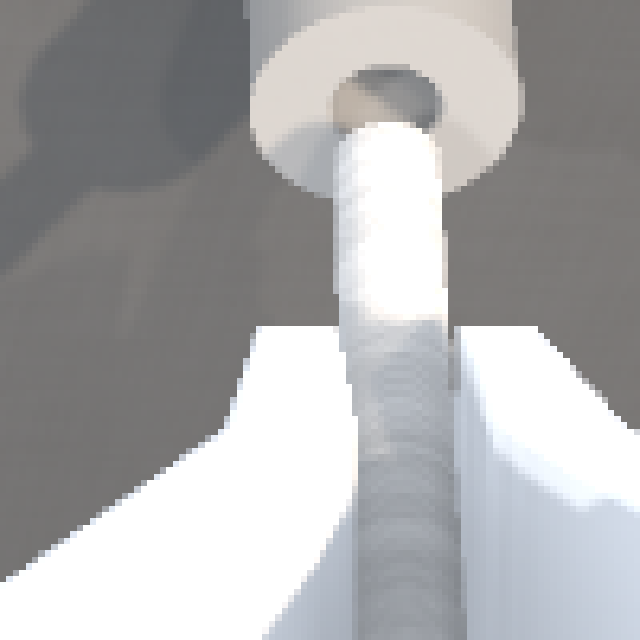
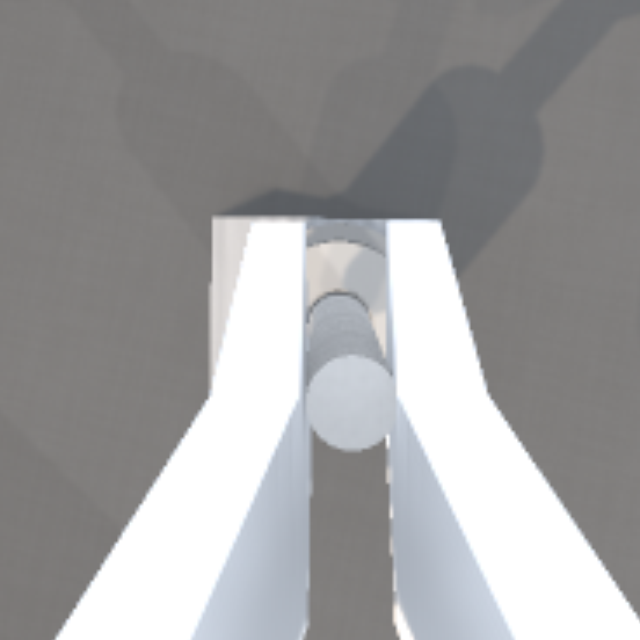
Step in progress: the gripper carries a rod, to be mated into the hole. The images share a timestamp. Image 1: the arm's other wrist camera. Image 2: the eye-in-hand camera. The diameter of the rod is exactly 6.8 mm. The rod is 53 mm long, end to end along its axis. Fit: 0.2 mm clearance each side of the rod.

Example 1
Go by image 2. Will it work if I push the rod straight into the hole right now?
Yes. It's lined up and straight, so slide it straight in.
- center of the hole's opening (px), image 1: [385, 109]
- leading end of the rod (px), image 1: [386, 160]
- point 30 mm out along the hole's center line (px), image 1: [408, 454]
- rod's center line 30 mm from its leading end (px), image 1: [400, 509]
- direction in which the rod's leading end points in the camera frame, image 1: [0.02, -0.70, 0.72]
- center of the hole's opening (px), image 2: [338, 323]
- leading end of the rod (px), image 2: [339, 326]
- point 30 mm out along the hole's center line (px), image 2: [337, 348]
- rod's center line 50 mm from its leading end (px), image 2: [351, 397]
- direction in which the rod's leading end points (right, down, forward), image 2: [0.01, 0.10, 0.99]
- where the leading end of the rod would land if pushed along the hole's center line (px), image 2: [339, 323]
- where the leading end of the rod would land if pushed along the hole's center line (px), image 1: [383, 110]
